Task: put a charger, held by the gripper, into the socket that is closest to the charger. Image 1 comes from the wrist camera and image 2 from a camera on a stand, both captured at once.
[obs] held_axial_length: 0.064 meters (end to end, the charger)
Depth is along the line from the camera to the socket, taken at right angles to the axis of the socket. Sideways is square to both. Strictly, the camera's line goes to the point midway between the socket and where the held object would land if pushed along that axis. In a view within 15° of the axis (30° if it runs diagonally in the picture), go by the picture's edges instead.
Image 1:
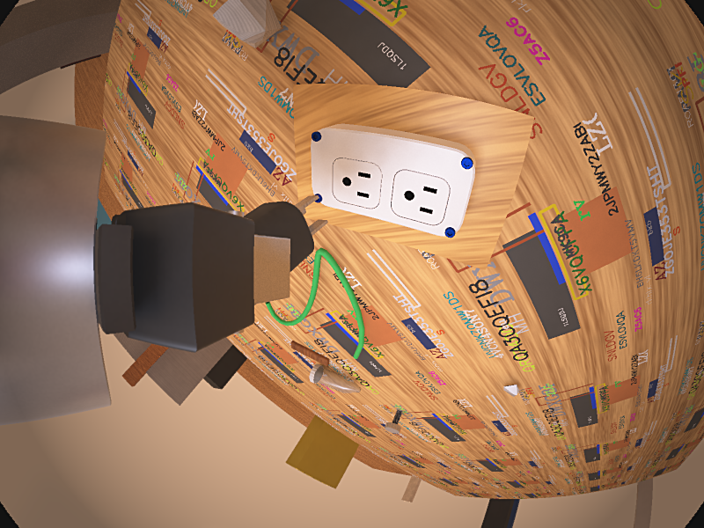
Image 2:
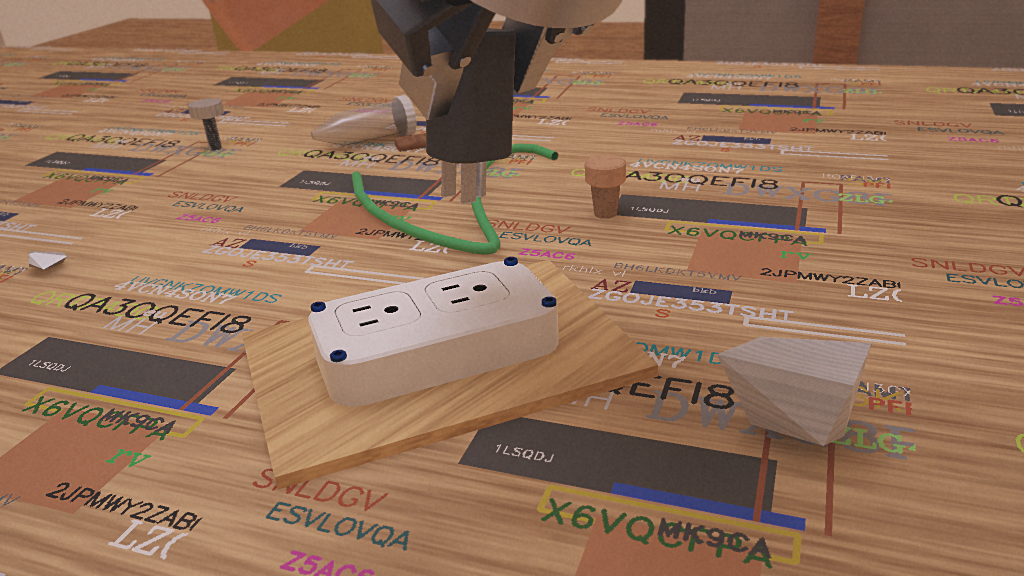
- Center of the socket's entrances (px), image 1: (355, 183)
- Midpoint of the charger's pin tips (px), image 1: (311, 209)
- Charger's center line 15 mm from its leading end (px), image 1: (289, 224)
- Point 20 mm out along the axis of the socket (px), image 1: (340, 195)
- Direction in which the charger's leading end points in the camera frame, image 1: [0.55, -0.59, 0.59]
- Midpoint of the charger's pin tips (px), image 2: (468, 197)
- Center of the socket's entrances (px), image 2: (466, 291)
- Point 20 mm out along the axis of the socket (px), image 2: (462, 248)
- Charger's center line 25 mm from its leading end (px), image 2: (469, 135)
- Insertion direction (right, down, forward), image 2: [0.06, 0.88, 0.48]
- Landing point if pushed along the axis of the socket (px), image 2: (476, 289)
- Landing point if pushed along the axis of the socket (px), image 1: (349, 181)

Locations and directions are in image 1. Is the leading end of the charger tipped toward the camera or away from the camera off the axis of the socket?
Toward

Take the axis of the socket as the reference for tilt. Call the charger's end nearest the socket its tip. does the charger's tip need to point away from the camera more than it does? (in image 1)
yes

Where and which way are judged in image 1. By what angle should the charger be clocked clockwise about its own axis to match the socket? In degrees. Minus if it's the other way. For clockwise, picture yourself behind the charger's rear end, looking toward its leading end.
+19

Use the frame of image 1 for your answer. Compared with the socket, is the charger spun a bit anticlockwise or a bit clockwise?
anticlockwise

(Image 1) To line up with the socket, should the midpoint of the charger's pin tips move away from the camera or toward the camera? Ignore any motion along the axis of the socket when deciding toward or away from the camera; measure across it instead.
Toward

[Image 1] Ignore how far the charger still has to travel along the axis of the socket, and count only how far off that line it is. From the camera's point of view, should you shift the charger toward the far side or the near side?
The near side

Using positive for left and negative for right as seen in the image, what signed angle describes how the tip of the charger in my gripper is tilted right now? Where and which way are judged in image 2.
6°

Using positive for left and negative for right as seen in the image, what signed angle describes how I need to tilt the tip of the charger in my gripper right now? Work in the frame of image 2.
-6°
